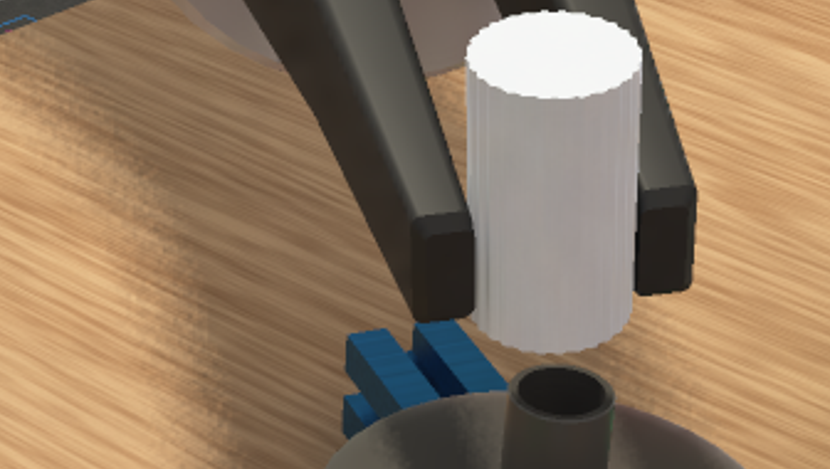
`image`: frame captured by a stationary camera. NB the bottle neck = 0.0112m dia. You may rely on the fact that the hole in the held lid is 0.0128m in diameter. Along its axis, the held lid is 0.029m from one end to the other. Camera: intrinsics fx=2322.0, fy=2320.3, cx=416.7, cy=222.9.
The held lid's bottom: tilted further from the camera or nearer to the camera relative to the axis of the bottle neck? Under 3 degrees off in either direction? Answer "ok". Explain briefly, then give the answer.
Bottom at [549, 304]
20 mm back along its center line: [552, 135]
If it were straight, that would be at [567, 126]
The difference has a component of 9.5 px nearer to the camera
At about 4.54 px/mm, that's 9.5 / 4.54 = 2.1 mm
Its top leans asin(2.1 / 20) = 6° that way, so its bottom points further from the camera
Answer: further
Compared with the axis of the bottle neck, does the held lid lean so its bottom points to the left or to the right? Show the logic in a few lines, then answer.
Bottom at [549, 304]
20 mm back along its center line: [552, 135]
If it were straight, that would be at [567, 126]
The difference has a component of 14.0 px to the left
At about 10.43 px/mm, that's 14.0 / 10.43 = 1.3 mm
Its top leans asin(1.3 / 20) = 4° that way, so its bottom points to the right
Answer: right
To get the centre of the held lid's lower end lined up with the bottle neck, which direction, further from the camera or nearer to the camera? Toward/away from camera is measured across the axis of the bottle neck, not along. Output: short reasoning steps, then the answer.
Bottom at [549, 304], bottle neck at [561, 391]
Gap along the axis ≈ 11.1 mm
Pushed straight on, it lands at [540, 397]
Its miss has a component of 8.4 px nearer to the camera
Scale that way ≈ 5.19 px/mm
Offset = 8.4 / 5.19 = 1.6 mm
Answer: further
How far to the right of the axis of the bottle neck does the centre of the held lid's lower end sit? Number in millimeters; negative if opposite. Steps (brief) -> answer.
Bottom at [549, 304], bottle neck at [561, 391]
Gap along the axis ≈ 11.1 mm
Pushed straight on, it lands at [540, 397]
Its miss has a component of 20.8 px to the left
Scale that way ≈ 9.73 px/mm
Offset = 20.8 / 9.73 = 2.1 mm
Answer: -2.1
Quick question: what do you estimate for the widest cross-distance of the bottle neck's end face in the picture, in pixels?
108 px
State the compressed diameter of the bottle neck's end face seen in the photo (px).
57 px
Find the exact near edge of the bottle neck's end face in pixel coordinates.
[559, 420]
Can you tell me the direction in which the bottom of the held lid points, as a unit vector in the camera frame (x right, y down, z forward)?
[0.02, 0.83, 0.56]
